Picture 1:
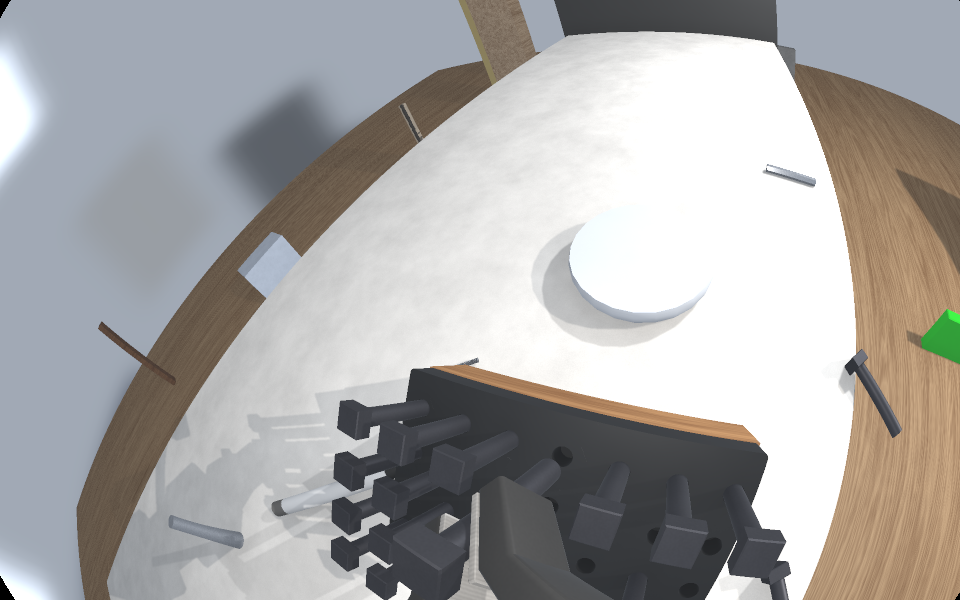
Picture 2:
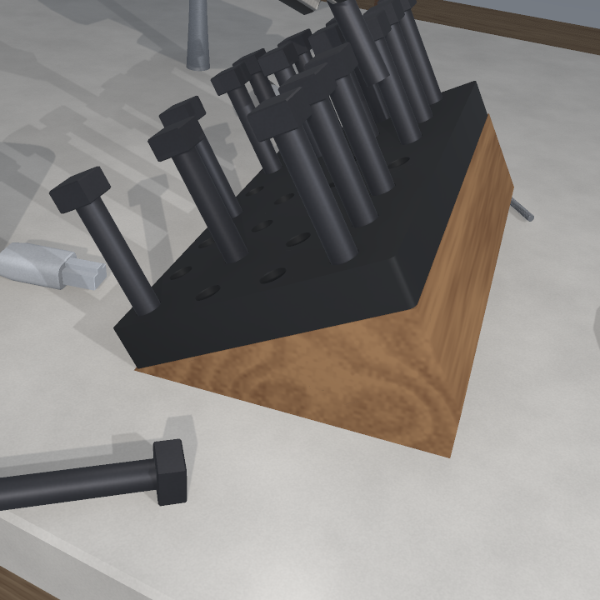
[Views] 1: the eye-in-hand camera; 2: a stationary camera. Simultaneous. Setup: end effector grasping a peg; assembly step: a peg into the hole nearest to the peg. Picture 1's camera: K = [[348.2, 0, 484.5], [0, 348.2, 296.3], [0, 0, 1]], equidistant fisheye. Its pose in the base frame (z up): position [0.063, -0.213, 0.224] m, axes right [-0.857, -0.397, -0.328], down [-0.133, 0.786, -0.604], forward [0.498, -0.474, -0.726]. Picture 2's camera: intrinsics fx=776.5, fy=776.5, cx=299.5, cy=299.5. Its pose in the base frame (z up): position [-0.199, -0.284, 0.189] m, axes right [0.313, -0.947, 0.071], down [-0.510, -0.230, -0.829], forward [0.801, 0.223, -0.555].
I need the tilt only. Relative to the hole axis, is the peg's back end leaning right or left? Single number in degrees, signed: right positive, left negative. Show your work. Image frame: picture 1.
Leading end at [548, 470]
50 mm back along its center line: [466, 537]
If it were straight, that would be at [480, 529]
The difference has a component of 15.9 px left
At about 3.65 px/mm, that's 15.9 / 3.65 = 4.4 mm
Its back end leans asin(4.4 / 50) = 5° that way, so its leading end points right
=> -5
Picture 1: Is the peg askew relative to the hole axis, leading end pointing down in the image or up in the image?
up
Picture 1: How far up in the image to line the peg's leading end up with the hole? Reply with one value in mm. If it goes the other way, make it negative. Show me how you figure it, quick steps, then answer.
Leading end at [548, 470], hole at [562, 456]
Gap along the axis ≈ 34.4 mm
Pushed straight in, it lands at [572, 446]
Its miss has a component of 10.8 px up in the image
Scale that way ≈ 2.04 px/mm
Offset = 10.8 / 2.04 = 5.3 mm
=> -5.3
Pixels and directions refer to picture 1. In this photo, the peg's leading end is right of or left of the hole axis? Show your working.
Leading end at [548, 470], hole at [562, 456]
Gap along the axis ≈ 34.4 mm
Pushed straight in, it lands at [572, 446]
Its miss has a component of 10.4 px right
Scale that way ≈ 2.1 px/mm
Offset = 10.4 / 2.1 = 5.0 mm
=> right
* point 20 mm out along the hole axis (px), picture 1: [548, 470]
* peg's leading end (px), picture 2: [378, 80]
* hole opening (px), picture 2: [398, 162]
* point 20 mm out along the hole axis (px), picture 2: [380, 117]
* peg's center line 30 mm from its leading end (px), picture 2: [343, 6]
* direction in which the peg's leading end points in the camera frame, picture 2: [0.46, 0.84, 0.27]
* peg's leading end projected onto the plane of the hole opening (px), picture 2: [410, 161]
